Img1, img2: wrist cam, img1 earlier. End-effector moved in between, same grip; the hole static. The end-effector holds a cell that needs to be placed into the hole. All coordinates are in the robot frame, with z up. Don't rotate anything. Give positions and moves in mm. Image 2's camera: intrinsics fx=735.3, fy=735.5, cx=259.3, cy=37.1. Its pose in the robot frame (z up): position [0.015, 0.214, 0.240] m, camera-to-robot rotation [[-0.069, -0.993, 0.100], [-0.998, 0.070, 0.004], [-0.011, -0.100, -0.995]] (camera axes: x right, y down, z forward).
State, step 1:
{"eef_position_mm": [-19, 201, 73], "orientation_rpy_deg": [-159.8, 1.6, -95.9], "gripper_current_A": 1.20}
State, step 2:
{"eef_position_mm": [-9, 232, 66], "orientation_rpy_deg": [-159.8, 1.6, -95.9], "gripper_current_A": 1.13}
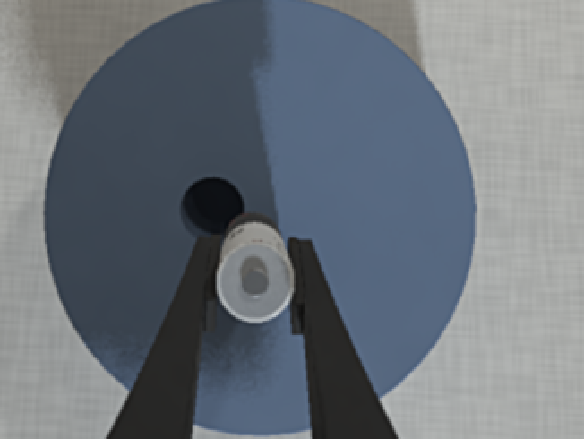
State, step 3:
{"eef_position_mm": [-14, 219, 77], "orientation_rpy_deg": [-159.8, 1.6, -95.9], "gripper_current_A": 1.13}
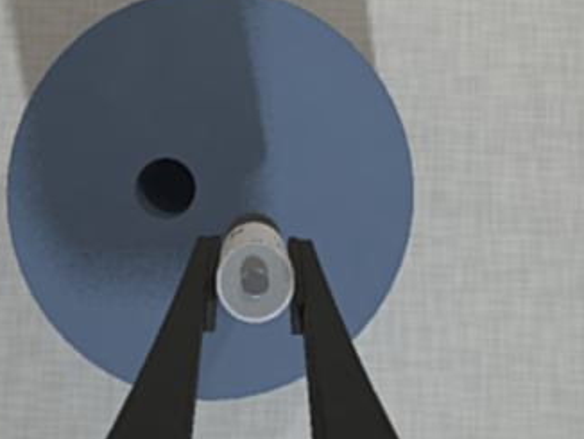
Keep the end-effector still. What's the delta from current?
[0, 0, 0]

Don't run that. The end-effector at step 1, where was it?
[-19, 201, 73]

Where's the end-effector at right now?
[-14, 219, 77]
